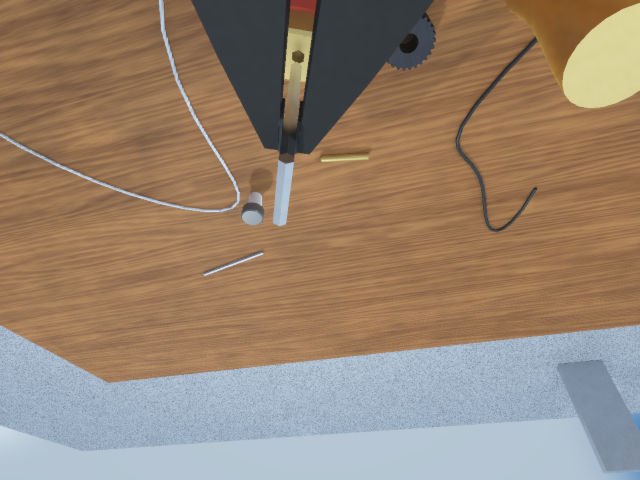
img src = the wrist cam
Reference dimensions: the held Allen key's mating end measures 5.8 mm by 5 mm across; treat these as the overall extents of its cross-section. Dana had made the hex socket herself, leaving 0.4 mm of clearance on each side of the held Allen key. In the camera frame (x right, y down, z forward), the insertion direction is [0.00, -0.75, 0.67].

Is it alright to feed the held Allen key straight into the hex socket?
Yes. It's lined up and straight, so guide it straight in.
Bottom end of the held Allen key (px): (296, 67)
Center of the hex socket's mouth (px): (298, 57)
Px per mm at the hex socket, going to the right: 2.1
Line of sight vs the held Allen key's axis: 23.2 deg
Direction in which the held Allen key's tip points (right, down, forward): [0.00, -0.75, 0.67]
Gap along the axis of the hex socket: 12 mm
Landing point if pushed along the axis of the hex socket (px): (297, 56)
